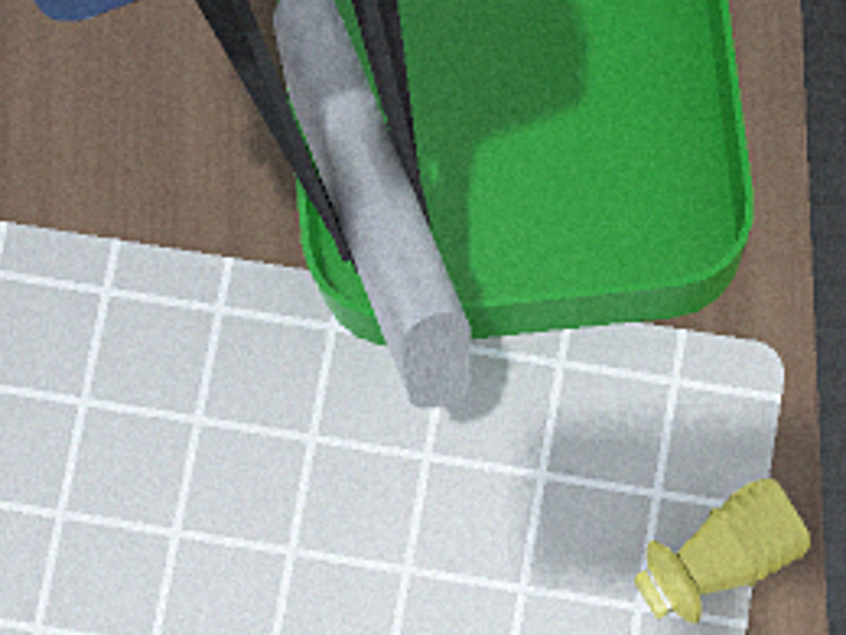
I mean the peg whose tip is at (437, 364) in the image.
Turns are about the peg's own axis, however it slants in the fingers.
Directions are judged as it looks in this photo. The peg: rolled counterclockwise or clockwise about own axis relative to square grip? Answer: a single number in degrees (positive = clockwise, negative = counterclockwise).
8
